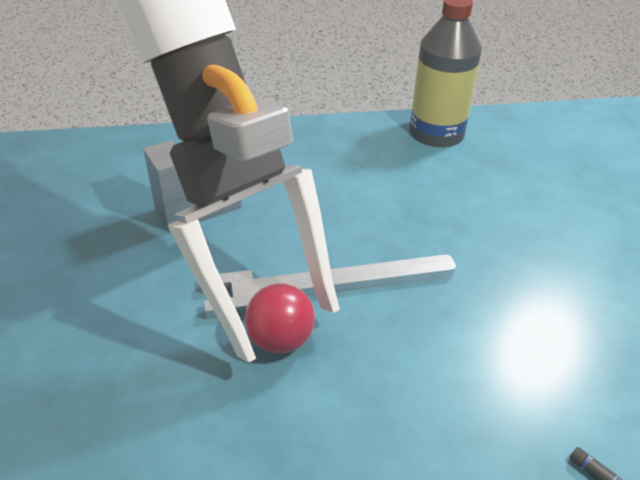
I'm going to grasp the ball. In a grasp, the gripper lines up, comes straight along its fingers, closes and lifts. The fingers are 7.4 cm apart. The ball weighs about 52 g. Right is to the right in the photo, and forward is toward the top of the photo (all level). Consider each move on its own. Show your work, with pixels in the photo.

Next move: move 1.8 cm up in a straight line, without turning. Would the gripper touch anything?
Path of the gripper's tip: (289, 332) to (289, 316)
Height above the table: 2.2 cm to 4.1 cm
Nothing is in the way.
Answer: No.

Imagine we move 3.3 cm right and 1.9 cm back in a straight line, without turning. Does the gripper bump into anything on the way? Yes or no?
Path of the gripper's tip: (289, 332) to (331, 352)
Height above the table: 2.2 cm to 2.2 cm
Nothing is in the way.
Answer: No

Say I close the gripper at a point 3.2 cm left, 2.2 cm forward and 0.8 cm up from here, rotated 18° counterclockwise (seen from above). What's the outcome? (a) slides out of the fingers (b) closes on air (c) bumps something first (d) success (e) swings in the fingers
Open fingertips: (219, 333) and (278, 277)
Their height above the table: 3.0 cm
Way in: clear.
The fingers overlap it by 0.9 cm from their tips.
They meet a corner or a slope.
That's too steep for friction to hold.
Answer: a
